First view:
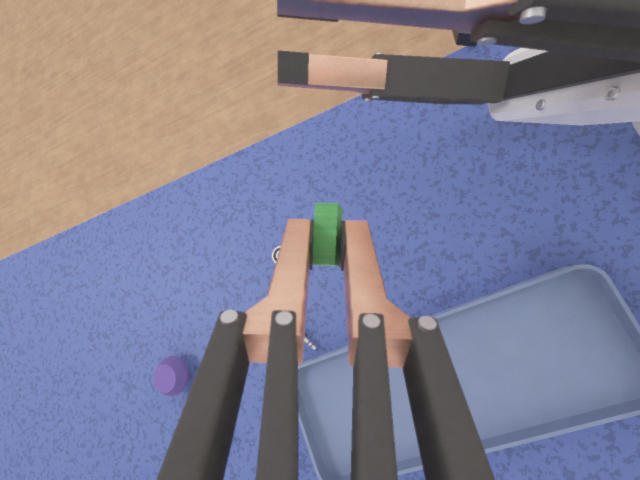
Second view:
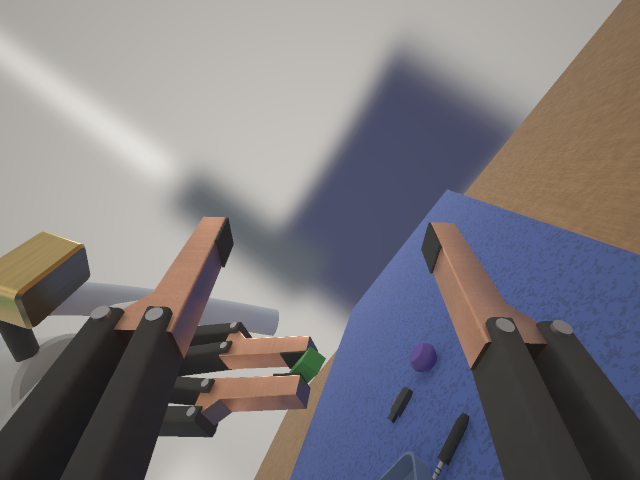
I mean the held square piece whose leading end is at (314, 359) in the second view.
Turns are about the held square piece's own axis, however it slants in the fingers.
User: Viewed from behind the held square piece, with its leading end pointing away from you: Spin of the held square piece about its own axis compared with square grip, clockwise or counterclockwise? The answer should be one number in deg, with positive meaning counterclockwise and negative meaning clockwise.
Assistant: 16

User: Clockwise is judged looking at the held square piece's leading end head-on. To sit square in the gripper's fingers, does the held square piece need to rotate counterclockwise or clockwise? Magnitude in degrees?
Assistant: counterclockwise, 16°

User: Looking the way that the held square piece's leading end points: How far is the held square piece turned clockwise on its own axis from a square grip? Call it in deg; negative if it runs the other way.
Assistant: -16

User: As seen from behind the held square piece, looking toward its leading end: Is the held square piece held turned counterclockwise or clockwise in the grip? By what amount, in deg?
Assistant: counterclockwise, 16°
